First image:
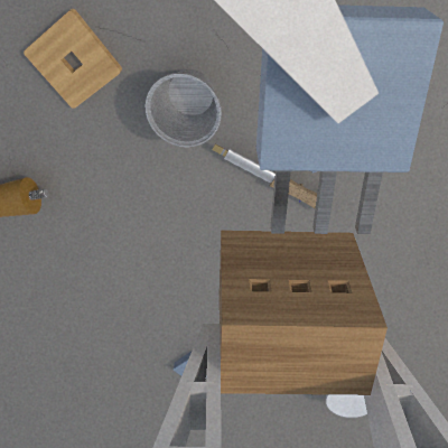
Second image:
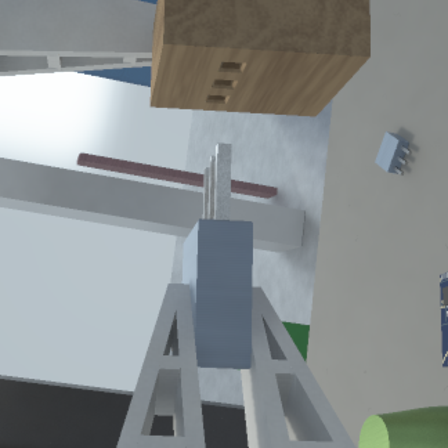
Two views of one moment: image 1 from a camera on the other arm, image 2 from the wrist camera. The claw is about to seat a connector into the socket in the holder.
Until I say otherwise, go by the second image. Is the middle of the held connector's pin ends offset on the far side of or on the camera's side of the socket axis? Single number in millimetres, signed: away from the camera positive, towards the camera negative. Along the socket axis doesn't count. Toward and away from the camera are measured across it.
2.1
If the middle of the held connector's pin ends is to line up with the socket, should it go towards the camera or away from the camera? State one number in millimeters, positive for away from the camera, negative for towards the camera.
-2.1
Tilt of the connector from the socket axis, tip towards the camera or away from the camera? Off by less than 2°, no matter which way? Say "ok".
ok
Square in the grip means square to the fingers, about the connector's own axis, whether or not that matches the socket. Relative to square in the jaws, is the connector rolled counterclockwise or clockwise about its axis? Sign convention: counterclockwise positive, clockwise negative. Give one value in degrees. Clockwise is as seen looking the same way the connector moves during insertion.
0
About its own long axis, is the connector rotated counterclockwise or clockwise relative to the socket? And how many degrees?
1° counterclockwise
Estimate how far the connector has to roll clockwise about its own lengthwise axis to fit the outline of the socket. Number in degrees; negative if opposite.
1
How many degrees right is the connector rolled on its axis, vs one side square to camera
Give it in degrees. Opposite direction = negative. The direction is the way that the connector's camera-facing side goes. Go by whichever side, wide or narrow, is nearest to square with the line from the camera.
8
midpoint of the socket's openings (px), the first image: (300, 286)
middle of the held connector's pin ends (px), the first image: (320, 230)
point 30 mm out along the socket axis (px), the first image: (318, 143)
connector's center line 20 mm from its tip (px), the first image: (334, 126)
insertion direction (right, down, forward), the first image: [-0.03, 0.80, 0.59]
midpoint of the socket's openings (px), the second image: (224, 84)
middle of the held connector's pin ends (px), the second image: (216, 157)
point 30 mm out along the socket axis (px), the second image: (220, 246)
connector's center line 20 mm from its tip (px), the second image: (214, 266)
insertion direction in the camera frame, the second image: [0.04, -0.98, 0.17]
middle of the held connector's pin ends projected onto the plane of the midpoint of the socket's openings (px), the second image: (218, 88)
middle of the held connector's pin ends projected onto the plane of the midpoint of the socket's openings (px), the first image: (311, 288)
